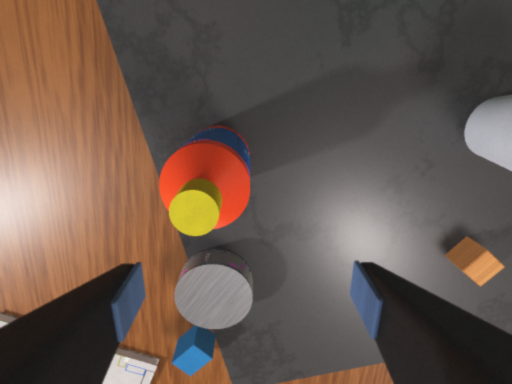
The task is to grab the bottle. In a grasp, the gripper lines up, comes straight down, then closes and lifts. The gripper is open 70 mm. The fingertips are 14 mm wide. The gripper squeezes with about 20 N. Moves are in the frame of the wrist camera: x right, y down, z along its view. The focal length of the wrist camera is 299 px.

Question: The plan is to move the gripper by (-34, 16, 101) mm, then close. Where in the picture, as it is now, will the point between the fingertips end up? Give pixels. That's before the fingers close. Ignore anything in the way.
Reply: (202, 258)

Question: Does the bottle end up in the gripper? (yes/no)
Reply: no

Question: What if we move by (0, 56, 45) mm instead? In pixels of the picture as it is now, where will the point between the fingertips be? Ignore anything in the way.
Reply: (250, 366)

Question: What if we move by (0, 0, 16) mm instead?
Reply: (249, 266)

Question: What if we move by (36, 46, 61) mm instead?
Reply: (318, 329)

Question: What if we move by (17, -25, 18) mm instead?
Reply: (292, 201)
